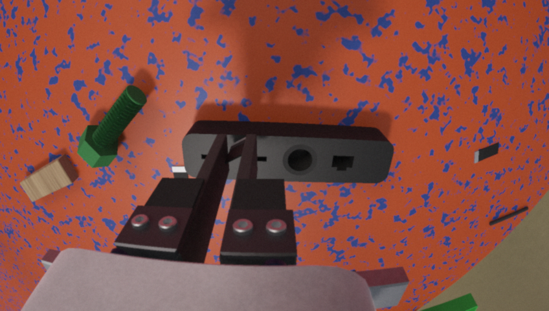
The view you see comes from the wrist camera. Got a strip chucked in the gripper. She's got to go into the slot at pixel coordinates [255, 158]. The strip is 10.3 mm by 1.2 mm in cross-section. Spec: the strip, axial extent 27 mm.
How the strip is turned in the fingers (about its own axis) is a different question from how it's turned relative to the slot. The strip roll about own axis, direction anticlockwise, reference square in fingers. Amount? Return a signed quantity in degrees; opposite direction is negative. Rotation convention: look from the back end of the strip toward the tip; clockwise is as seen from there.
27

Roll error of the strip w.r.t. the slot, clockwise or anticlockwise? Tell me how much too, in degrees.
anticlockwise, 30°

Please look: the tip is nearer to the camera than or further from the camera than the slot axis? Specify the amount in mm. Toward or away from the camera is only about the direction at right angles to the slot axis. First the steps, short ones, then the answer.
Tip at (240, 140), slot at (255, 158)
Gap along the axis ≈ 1.4 mm
Pushed straight in, it lands at (241, 139)
Its miss has a component of 16.3 px nearer to the camera
Scale that way ≈ 1.66 px/mm
Offset = 16.3 / 1.66 = 9.8 mm
Answer: nearer, 9.8 mm

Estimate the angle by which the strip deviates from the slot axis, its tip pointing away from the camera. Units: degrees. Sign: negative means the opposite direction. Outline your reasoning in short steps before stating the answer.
If it were straight, the strip would be seen about 25° from end-on
It's seen about 18° from end-on
Its back end leans 25 - 18 = 7° nearer to the camera, so its tip points further from the camera
Answer: 7
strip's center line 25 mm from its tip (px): (235, 157)
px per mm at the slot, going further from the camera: 1.6
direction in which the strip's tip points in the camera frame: [-0.01, -0.34, 0.94]
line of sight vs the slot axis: 28°
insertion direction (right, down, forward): [0.00, -0.45, 0.89]
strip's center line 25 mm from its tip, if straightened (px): (235, 163)
